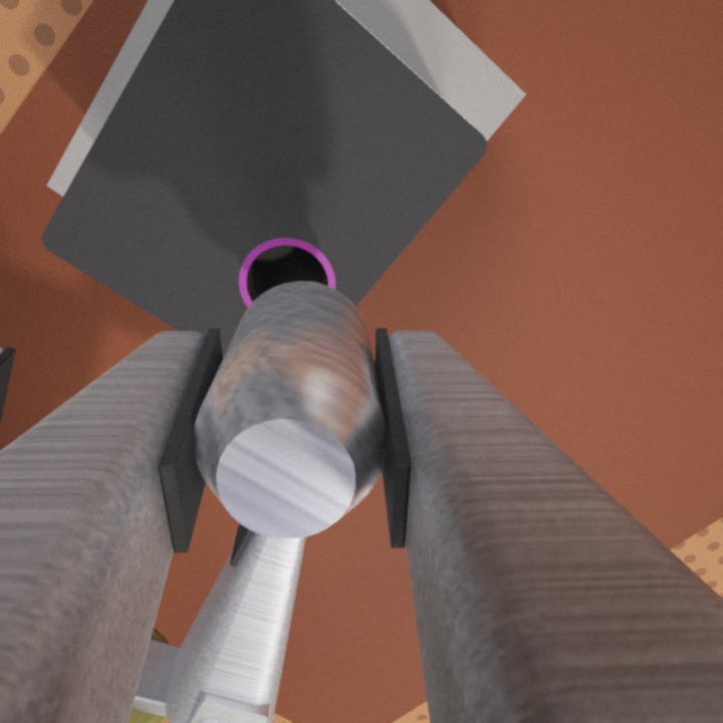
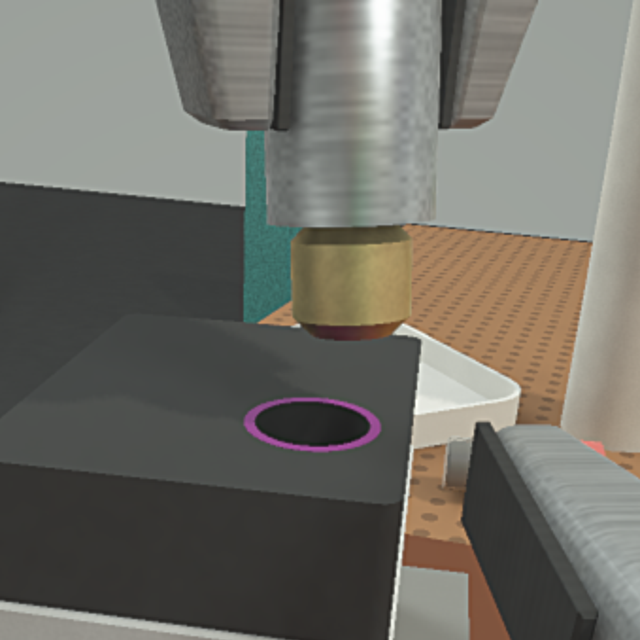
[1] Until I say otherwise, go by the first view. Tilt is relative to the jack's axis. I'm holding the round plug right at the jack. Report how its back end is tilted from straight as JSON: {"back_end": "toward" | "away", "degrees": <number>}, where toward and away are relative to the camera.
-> {"back_end": "toward", "degrees": 8}
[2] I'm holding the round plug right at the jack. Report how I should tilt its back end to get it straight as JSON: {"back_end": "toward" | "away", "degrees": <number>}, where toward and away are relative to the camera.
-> {"back_end": "away", "degrees": 8}
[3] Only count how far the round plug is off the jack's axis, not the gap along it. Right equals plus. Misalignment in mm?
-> 4.4 mm
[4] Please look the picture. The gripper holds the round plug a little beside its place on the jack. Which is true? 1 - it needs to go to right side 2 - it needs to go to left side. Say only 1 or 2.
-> 2
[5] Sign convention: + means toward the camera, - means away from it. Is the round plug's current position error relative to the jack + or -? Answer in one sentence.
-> The error is -.
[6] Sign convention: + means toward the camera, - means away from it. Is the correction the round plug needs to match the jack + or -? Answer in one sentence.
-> The correction is +.
